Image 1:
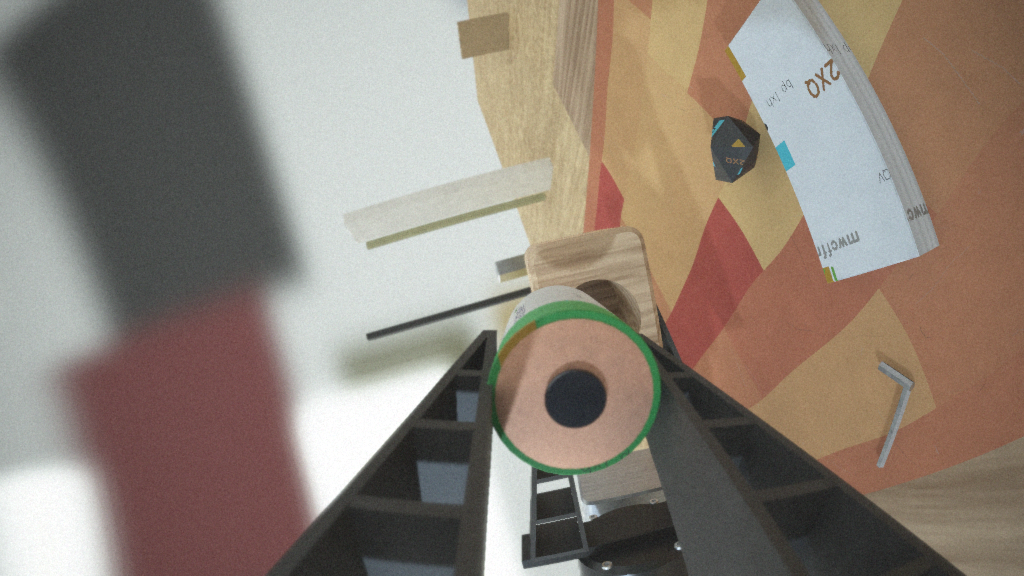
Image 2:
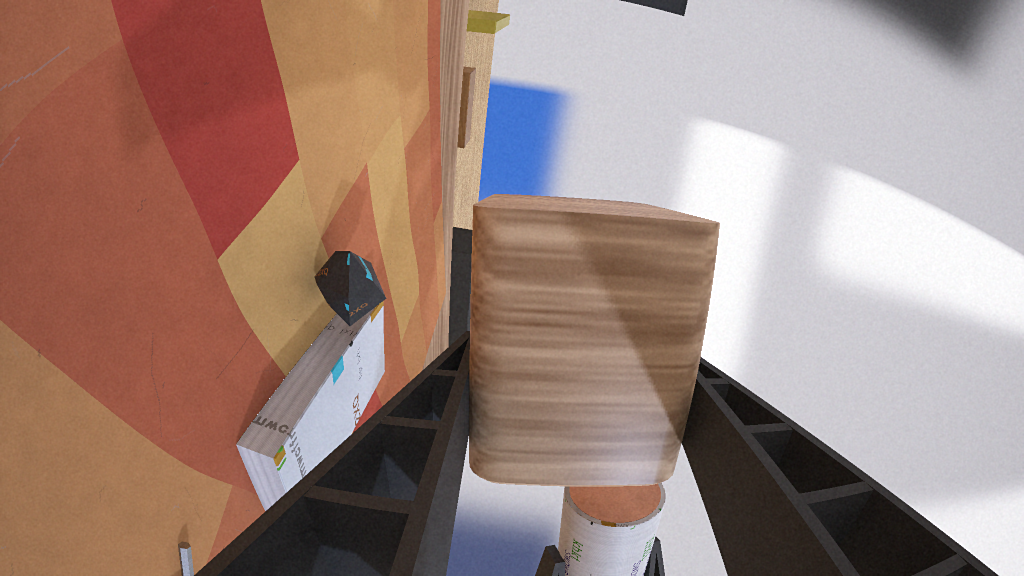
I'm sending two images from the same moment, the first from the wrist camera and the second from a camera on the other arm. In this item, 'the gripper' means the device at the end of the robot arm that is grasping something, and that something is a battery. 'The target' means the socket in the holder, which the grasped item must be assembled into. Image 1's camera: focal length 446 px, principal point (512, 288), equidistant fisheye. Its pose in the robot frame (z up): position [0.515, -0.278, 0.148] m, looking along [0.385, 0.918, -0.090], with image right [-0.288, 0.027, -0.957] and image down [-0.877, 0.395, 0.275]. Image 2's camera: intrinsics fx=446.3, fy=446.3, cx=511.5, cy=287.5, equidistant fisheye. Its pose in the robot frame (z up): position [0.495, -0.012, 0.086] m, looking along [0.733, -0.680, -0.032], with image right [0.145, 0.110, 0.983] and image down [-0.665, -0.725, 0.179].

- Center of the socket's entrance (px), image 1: (599, 322)
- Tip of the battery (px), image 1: (557, 337)
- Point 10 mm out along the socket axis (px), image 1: (605, 327)
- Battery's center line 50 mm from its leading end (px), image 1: (570, 381)
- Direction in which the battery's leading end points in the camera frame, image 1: [0.05, -0.08, 1.00]
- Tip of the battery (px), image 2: (615, 490)
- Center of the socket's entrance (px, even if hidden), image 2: (568, 419)
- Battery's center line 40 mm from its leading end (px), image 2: (600, 566)
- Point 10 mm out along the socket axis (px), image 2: (564, 448)
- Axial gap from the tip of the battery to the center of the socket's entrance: 29.7 mm
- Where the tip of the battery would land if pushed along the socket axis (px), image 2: (630, 411)
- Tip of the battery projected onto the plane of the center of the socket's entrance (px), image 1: (550, 320)

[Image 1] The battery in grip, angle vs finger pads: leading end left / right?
Right

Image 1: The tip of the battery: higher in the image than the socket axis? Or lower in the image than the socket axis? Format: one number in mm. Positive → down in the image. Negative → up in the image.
-0.8

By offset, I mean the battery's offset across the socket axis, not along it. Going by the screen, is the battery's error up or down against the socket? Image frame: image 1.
The error is up on the screen.

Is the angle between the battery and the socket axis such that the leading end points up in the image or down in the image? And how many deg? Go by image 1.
Down, 1°

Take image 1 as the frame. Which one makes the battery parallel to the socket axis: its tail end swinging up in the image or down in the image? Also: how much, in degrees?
Down, 1°

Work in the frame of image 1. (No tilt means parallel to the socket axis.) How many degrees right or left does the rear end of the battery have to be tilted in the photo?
2° right.

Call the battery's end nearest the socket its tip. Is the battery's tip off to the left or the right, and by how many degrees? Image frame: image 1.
The right, 2°
